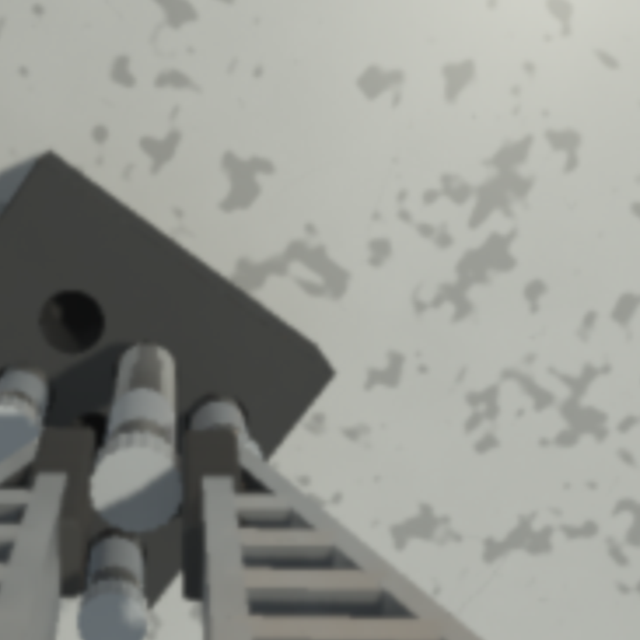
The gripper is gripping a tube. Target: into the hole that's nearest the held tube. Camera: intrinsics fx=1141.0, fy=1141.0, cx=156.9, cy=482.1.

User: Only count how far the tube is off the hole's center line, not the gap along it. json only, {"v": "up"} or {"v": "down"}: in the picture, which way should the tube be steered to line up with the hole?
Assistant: {"v": "down"}
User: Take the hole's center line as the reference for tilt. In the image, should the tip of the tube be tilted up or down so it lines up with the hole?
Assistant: down
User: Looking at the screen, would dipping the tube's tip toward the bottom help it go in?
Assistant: Yes
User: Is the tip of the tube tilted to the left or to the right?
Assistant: The tip is tilted to the right.
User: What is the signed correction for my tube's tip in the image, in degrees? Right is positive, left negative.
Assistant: -2°
